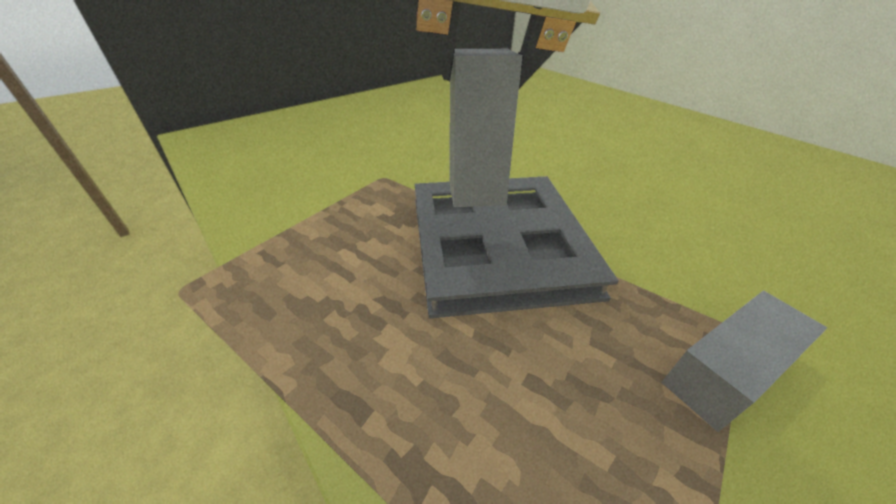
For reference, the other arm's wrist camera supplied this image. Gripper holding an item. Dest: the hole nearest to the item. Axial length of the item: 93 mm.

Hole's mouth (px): (464, 249)
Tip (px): (476, 194)
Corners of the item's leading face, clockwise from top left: (449, 185), (496, 183), (506, 205), (453, 207)
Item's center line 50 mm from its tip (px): (480, 126)
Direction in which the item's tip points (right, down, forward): [0.00, 0.82, 0.57]
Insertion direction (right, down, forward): [-0.01, 0.75, 0.66]
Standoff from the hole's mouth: 52.3 mm
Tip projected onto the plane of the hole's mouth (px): (472, 247)
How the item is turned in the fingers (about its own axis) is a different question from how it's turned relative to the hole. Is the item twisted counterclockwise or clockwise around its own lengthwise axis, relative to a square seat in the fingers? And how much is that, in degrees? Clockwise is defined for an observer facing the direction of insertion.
Clockwise, 1°
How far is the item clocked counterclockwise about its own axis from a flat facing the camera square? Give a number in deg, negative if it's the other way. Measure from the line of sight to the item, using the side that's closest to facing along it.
9
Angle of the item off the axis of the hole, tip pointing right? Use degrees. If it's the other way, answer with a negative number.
1
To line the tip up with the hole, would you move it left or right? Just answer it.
Left
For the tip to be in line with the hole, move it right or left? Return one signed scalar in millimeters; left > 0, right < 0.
6.4
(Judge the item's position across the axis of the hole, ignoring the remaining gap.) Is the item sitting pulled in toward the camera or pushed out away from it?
Pushed out away from the camera, 2.7 mm.
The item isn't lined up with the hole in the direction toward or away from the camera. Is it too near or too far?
Too far
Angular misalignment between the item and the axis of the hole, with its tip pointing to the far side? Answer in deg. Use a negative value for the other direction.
-6
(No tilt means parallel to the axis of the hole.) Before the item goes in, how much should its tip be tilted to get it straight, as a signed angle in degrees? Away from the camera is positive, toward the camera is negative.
+6°
